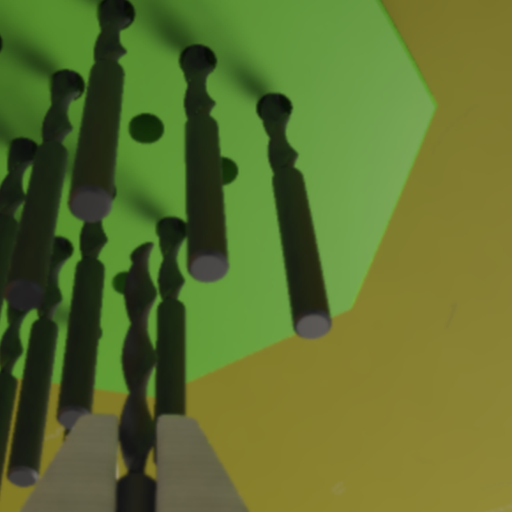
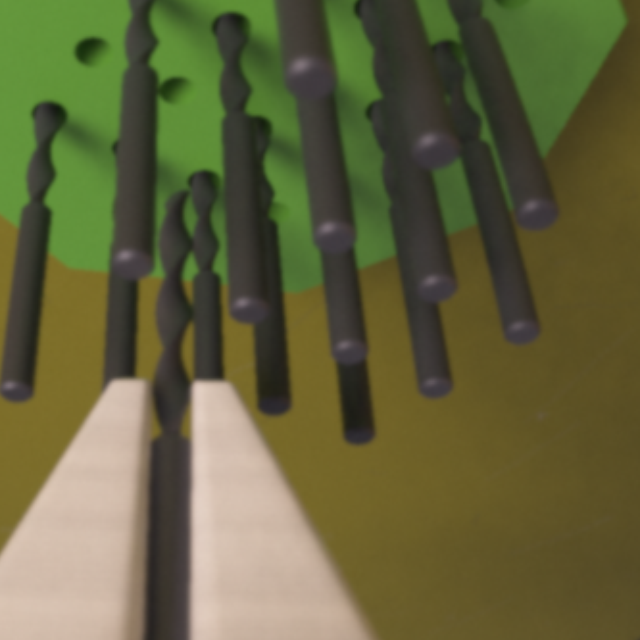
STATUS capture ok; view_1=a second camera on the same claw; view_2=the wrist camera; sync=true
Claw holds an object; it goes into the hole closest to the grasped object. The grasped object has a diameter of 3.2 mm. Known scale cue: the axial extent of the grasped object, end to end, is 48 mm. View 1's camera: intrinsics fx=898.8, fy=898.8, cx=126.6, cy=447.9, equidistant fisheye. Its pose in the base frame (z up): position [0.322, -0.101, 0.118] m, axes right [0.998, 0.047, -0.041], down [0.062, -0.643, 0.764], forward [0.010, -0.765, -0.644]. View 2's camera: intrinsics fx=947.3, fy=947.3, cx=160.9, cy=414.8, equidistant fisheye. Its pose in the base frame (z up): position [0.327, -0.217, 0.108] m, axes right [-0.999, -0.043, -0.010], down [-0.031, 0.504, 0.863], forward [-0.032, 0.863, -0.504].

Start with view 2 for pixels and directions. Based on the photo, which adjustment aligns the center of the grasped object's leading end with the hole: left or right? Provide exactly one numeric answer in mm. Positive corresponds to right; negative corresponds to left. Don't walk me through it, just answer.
0
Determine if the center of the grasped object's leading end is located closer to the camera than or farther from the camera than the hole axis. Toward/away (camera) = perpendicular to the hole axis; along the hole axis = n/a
Closer
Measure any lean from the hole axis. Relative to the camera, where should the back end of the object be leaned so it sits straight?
Away from the camera
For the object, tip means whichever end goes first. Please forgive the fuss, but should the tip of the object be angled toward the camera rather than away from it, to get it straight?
Yes
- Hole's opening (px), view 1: (146, 128)
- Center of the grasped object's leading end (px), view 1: (141, 251)
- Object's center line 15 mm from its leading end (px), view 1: (139, 369)
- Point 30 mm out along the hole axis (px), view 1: (137, 302)
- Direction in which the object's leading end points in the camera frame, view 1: [0.03, -0.82, 0.58]
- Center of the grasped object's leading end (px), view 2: (177, 199)
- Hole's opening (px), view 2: (177, 91)
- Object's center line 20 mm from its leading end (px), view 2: (173, 373)
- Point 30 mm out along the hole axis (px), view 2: (177, 317)
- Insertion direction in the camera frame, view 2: [0.01, -0.86, 0.50]
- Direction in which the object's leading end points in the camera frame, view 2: [0.03, -0.82, 0.58]
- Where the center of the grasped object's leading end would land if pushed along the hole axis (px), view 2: (176, 69)
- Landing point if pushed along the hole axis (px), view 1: (146, 151)
